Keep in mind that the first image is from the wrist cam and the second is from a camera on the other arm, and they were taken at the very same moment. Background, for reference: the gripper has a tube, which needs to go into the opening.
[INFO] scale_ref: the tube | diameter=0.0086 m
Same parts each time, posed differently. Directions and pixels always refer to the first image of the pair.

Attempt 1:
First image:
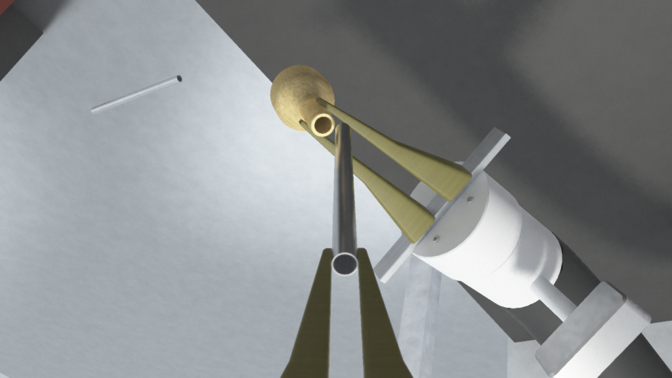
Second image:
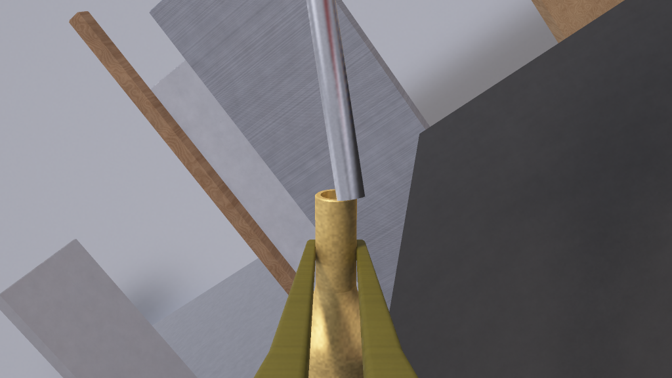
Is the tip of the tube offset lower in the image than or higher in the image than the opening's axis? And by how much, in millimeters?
3.2 mm lower
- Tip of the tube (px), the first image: (343, 130)
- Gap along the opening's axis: 1.8 mm

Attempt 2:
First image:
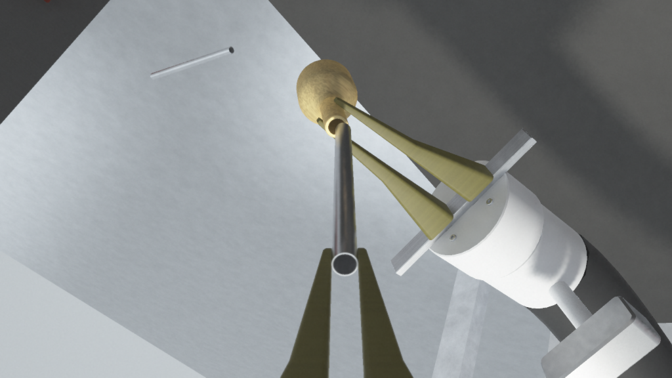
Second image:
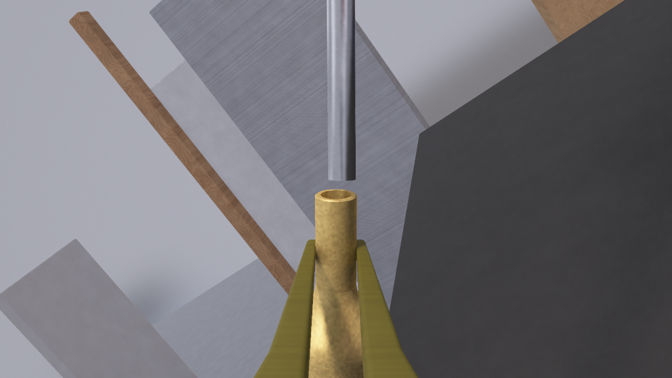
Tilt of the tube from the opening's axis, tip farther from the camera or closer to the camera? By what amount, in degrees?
7.0° farther
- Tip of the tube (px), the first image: (343, 130)
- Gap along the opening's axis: 5.5 mm

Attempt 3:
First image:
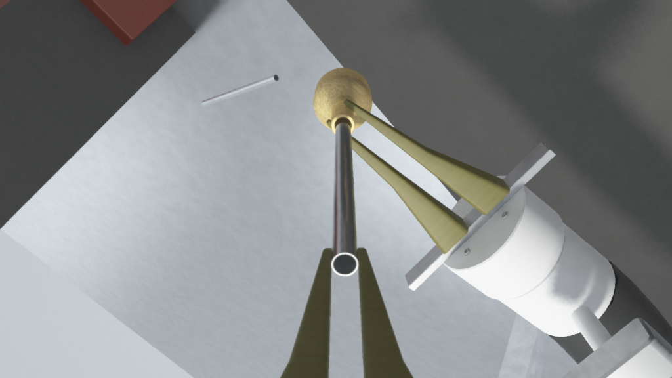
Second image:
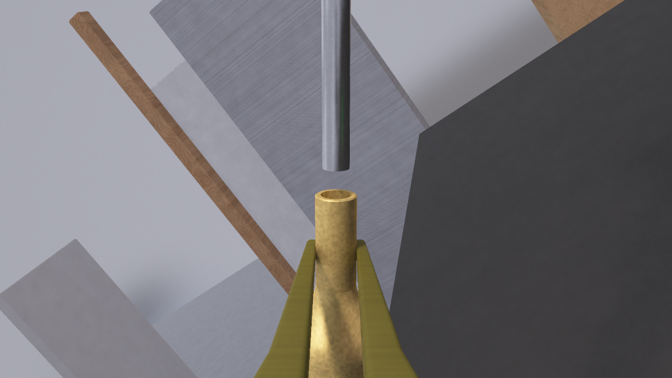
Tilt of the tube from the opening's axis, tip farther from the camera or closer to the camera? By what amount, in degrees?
0.0°
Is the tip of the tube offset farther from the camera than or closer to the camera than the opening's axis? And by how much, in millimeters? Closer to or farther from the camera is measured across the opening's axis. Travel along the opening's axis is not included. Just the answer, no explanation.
0.0 mm
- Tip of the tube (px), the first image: (343, 130)
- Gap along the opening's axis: 8.6 mm
